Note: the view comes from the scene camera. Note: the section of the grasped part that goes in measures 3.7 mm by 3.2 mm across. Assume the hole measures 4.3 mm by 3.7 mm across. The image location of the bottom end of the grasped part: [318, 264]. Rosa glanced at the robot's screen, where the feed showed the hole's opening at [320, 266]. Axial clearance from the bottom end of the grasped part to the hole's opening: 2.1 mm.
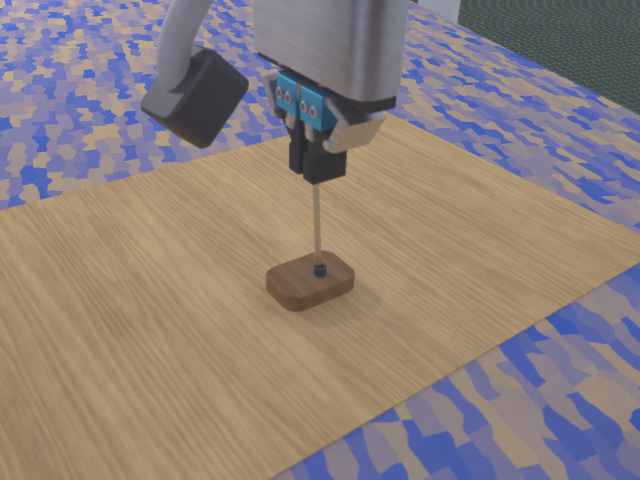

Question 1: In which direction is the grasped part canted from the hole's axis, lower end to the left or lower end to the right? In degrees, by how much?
4° right
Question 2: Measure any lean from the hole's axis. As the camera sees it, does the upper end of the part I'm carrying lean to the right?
No
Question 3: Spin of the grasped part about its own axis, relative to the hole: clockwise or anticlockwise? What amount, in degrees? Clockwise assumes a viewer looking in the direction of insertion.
Can't tell exactly from this view: somewhere between 42° clockwise and 21° anticlockwise. I'd look again from closer, or from another side.
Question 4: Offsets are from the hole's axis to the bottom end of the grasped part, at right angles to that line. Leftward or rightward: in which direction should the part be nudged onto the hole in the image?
Rightward
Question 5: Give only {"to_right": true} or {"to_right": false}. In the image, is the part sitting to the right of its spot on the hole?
{"to_right": false}
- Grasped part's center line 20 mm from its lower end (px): [317, 235]
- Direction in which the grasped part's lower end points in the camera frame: [0.03, 0.83, 0.56]
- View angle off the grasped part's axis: 54°
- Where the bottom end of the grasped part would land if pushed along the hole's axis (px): [318, 267]
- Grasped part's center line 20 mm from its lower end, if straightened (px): [319, 234]
